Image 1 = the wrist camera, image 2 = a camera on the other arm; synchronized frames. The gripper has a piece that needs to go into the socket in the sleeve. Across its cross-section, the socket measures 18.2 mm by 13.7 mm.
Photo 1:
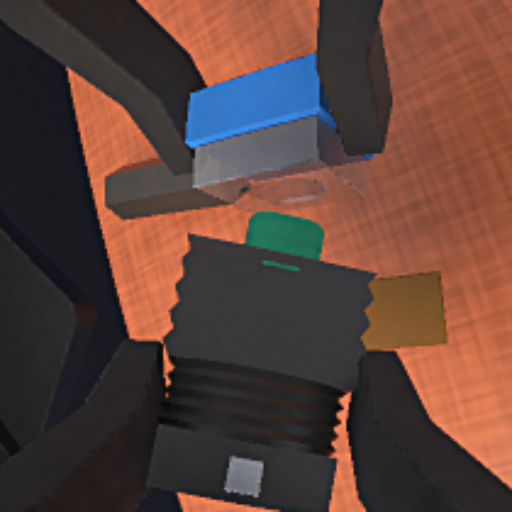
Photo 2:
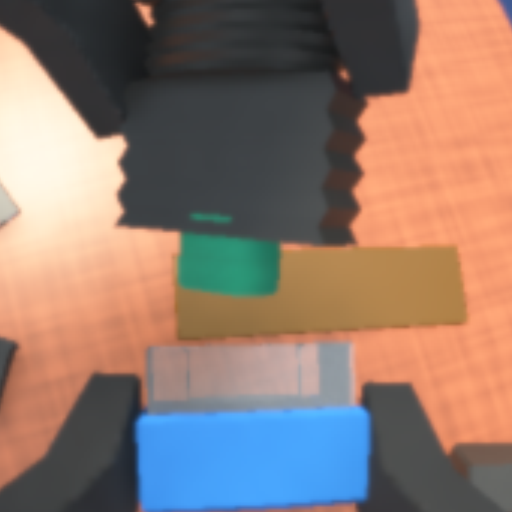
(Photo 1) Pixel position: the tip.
[286, 226]

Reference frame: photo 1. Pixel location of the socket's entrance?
[283, 192]

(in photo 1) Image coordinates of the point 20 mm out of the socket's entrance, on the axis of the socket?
[283, 281]

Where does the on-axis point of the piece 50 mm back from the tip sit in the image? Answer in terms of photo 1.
[241, 466]

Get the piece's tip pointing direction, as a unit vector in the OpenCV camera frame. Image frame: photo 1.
[0.18, -0.95, 0.27]

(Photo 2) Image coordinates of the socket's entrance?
[242, 344]

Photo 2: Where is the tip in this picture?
[227, 289]

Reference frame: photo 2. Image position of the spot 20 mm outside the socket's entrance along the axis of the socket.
[239, 222]

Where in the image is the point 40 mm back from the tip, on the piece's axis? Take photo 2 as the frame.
[243, 36]

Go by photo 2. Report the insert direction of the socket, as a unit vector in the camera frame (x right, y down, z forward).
[0.03, 1.00, -0.02]

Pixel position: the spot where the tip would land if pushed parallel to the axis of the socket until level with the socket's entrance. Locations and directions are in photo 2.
[228, 345]

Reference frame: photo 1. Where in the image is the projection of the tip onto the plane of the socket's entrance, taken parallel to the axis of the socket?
[286, 186]

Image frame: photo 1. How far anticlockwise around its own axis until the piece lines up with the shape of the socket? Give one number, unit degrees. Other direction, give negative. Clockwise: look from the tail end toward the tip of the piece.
37

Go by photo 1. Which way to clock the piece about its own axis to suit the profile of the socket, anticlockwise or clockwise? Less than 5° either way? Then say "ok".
Anticlockwise

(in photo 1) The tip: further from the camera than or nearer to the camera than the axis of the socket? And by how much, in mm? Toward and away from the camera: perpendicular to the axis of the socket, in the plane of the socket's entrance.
Nearer, 3.5 mm

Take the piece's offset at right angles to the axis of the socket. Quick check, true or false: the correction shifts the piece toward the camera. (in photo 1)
False

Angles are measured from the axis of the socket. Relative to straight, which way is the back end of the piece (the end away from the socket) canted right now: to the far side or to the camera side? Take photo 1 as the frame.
Camera side

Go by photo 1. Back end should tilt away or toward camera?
away

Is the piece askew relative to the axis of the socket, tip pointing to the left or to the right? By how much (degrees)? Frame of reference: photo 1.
Right, 10°

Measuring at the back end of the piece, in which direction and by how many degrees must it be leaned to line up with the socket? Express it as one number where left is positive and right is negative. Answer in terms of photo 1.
-10°

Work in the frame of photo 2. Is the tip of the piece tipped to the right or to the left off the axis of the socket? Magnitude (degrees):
Left, 5°
